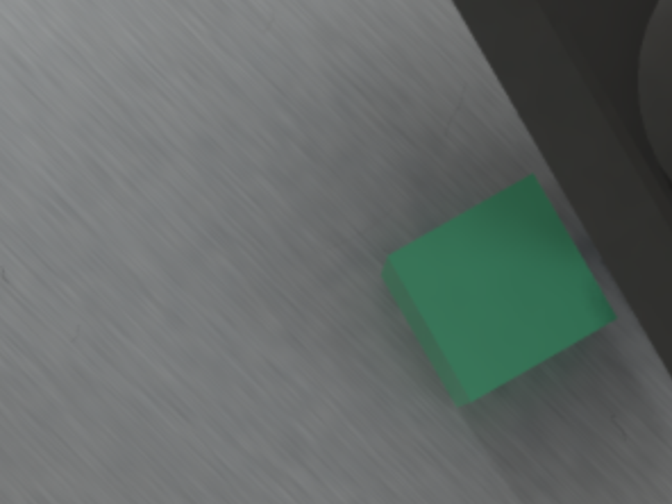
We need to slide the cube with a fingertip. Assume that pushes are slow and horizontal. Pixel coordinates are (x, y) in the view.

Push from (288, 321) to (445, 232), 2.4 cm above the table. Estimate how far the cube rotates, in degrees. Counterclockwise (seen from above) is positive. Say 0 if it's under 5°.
-35
